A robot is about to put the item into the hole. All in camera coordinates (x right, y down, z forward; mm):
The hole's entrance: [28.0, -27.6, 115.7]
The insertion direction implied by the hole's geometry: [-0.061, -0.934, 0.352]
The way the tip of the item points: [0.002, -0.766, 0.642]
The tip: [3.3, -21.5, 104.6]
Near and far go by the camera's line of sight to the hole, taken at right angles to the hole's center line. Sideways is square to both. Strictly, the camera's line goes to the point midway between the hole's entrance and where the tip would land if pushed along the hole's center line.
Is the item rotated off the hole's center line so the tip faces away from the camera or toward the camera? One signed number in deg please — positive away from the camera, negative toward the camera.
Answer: +20

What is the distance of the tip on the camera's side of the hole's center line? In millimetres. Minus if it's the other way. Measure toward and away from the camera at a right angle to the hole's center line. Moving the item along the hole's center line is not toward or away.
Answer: +13.2

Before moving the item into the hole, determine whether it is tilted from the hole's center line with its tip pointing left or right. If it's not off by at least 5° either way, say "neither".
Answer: neither

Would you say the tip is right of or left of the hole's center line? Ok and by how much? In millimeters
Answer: Left, 23.0 mm
